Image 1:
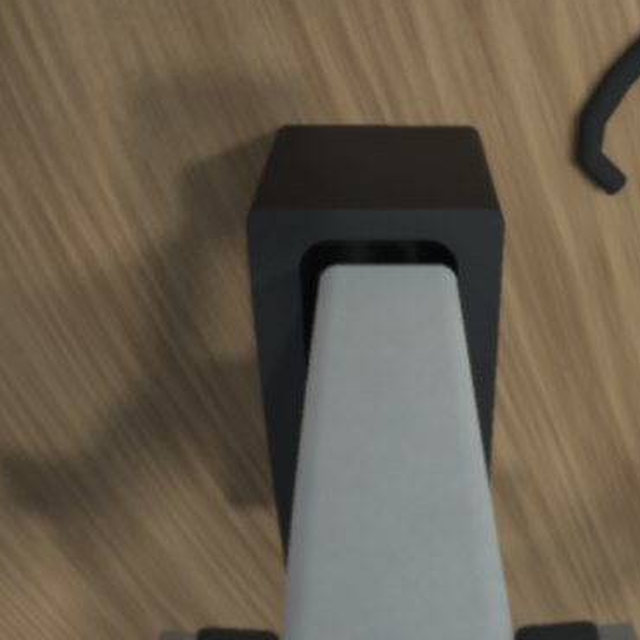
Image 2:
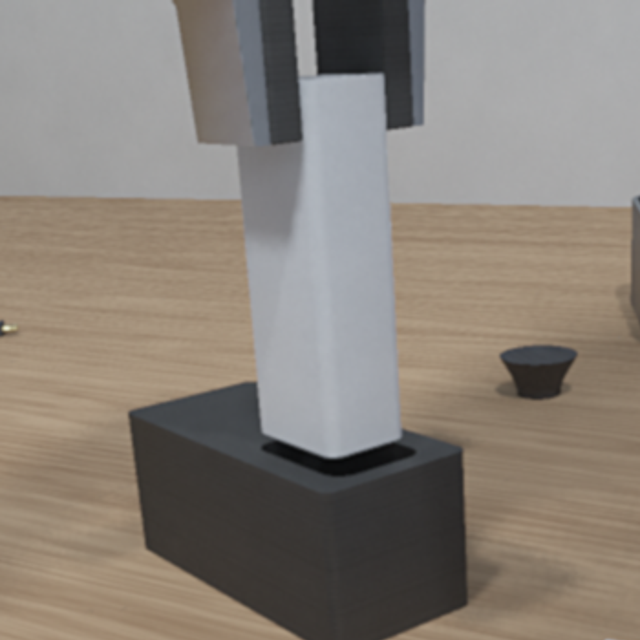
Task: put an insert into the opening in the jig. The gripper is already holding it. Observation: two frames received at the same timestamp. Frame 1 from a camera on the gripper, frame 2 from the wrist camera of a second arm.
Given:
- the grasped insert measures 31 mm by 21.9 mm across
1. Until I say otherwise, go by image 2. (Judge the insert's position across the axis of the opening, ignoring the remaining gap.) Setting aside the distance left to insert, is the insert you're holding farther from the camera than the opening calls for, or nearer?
Nearer
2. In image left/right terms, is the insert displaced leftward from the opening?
Yes
